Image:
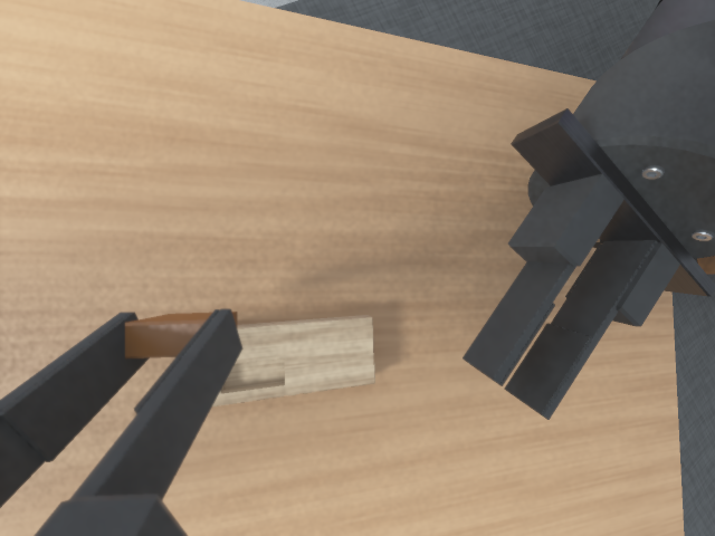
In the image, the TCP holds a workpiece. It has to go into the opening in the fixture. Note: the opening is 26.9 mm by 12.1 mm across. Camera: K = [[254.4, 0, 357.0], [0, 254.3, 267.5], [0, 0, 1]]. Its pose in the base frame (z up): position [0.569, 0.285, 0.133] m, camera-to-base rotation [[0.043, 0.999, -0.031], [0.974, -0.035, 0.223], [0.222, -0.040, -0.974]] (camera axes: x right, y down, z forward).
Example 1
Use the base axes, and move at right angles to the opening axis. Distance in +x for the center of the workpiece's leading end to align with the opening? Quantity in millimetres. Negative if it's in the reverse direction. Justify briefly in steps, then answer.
Move right ≈ 15.7 mm, along [0.04, 1.00, 0.00]
Move down in the image ≈ 24.7 mm, along [1.00, -0.04, 0.00]
x: 15.7 × 0.04 + 24.7 × 1.0 = 25.3 mm
Final answer: 25.3

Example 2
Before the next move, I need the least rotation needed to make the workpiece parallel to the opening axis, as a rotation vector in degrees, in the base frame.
[-13, 0, 0]

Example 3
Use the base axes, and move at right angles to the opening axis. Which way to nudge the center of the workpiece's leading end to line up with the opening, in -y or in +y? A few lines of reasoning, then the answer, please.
Move right ≈ 15.7 mm, along [0.04, 1.00, 0.00]
Move down in the image ≈ 24.7 mm, along [1.00, -0.04, 0.00]
y: 15.7 × 1.0 + 24.7 × -0.04 = 14.7 mm
Final answer: +y

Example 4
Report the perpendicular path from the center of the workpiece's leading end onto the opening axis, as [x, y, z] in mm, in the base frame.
[25.4, 14.6, 0.0]

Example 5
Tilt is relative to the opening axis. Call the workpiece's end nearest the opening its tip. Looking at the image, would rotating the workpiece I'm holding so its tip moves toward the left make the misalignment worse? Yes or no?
No

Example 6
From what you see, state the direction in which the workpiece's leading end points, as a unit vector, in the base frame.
[0.00, 0.22, -0.98]

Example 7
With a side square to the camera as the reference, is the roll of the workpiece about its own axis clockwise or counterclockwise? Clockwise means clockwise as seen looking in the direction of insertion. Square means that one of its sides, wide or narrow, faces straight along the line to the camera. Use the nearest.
clockwise

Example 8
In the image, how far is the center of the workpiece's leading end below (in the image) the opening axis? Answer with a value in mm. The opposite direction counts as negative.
-24.7

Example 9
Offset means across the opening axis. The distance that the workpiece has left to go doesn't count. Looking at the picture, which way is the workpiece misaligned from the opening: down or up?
Up
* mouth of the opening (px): (253, 375)
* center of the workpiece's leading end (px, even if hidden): (204, 326)
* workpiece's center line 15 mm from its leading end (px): (177, 335)
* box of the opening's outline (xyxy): [219, 358, 285, 393]
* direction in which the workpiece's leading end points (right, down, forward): [0.00, 0.03, 1.00]
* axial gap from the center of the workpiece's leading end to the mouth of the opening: 13.3 mm
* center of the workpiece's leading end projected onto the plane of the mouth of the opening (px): (216, 321)
